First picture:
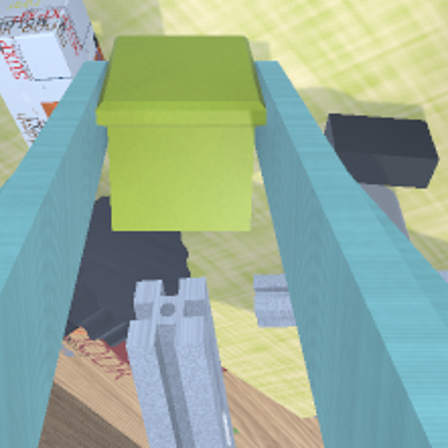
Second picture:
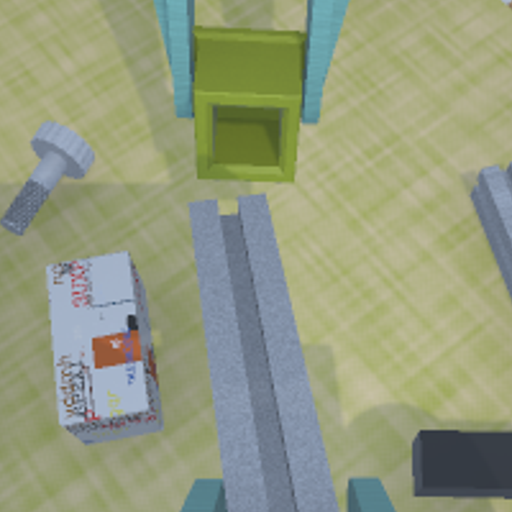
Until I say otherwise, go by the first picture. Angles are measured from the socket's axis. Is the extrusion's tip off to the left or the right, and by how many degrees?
The left, 9°
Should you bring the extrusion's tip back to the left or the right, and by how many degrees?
The right, 9°
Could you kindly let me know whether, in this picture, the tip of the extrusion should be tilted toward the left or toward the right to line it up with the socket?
The tip should be tilted toward the right.
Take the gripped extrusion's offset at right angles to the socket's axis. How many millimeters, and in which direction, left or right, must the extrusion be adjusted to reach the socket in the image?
2.7 mm, right
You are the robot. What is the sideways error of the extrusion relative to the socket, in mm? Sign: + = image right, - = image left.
-2.7 mm
